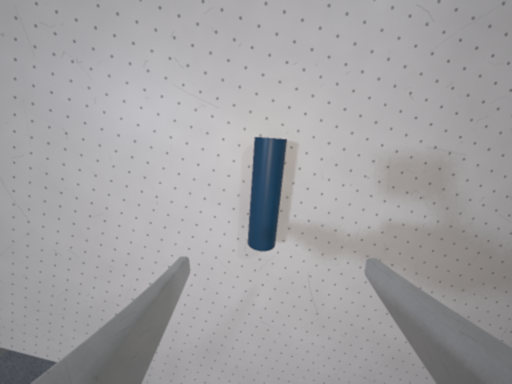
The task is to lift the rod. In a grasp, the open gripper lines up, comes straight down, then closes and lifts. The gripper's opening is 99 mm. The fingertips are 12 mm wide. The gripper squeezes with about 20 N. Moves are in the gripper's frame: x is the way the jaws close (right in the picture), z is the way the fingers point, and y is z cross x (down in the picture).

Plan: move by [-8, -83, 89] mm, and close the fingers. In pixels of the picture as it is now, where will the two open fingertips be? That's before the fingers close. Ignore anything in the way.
[206, 123] and [316, 122]

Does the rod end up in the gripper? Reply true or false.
false

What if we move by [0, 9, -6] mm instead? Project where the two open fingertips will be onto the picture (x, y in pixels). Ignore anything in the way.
[187, 285] and [368, 287]

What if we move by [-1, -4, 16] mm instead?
[195, 243] and [350, 244]
